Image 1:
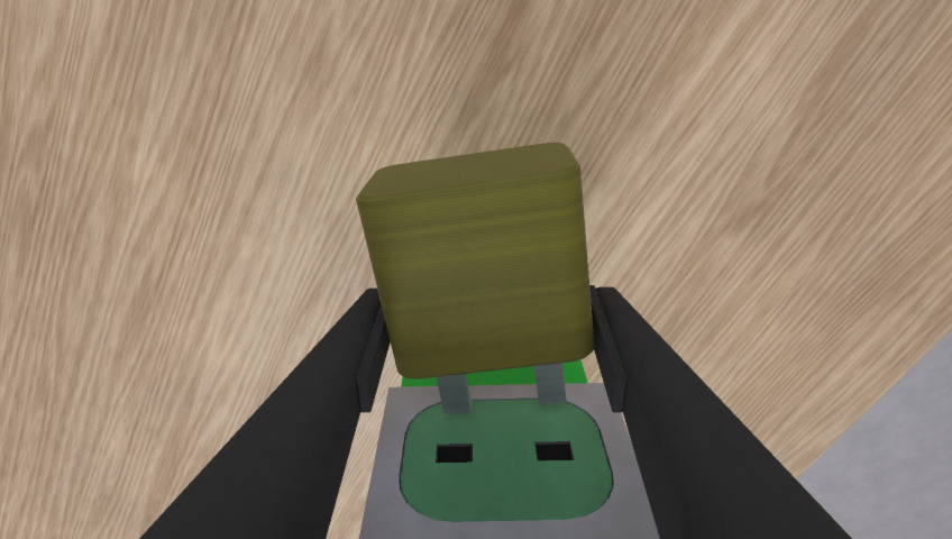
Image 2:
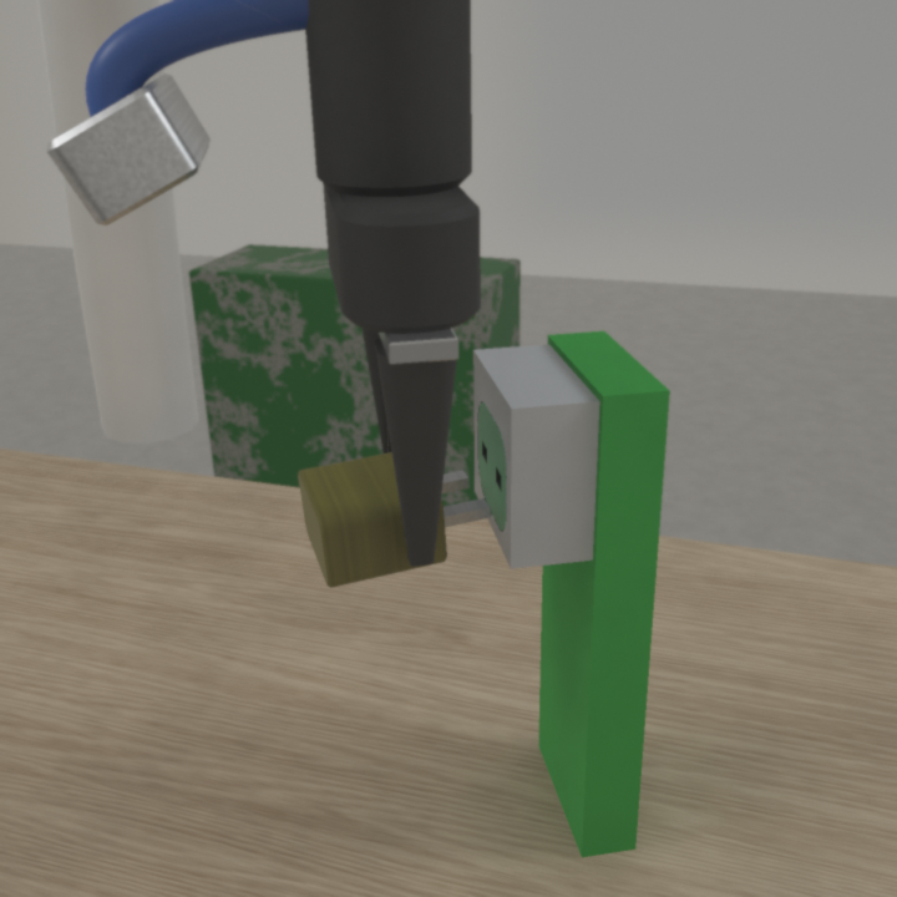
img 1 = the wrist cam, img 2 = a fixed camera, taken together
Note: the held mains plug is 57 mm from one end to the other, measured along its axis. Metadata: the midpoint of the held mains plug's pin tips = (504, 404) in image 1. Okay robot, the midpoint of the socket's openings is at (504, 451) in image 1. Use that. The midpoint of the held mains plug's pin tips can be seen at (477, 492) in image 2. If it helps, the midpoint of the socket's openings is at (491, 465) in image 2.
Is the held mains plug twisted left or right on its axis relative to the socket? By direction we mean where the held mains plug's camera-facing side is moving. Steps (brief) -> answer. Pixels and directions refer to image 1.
Across its tip, its midline runs from (445, 411) to (565, 398)
Matched to the socket, that would run from (445, 412) to (565, 397)
So it's rolled about 2° left
Final answer: left
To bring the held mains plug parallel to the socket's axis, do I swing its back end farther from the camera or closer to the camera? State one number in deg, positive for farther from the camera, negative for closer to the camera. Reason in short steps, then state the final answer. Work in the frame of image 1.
If it were straight, the held mains plug would be seen about 50° from end-on
It's seen about 53° from end-on
Its back end leans 53 - 50 = 3° farther from the camera, so its tip points closer to the camera
Final answer: -3
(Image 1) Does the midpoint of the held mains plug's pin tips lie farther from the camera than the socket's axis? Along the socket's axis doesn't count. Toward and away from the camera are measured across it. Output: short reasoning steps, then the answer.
Image 1: tip at (504, 404), socket at (504, 451)
Image 2: tip at (477, 492), socket at (491, 465)
Let g be the gap along the axis, d the offset away from image 1's camera, and s the offset to the right in image 1
s ≈ 0.1 mm
In image 1 it looks 10.5 mm out along the axis: 0.72 g + 0.7 d = 10.5
In image 2 it looks 8.9 mm across the axis (down is positive): 0.88 d - 0.48 s = 8.9
Solving: g = 4.7 mm, d = 10.2 mm
Final answer: yes
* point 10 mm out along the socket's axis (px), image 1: (504, 416)
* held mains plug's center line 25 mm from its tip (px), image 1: (490, 310)
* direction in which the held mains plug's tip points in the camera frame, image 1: [0.15, 0.91, 0.39]
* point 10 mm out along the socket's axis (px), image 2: (461, 467)
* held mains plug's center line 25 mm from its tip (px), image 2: (406, 507)
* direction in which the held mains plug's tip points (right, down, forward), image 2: [0.95, -0.19, 0.24]
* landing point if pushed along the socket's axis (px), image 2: (490, 491)
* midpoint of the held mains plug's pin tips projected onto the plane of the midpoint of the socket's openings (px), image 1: (504, 420)
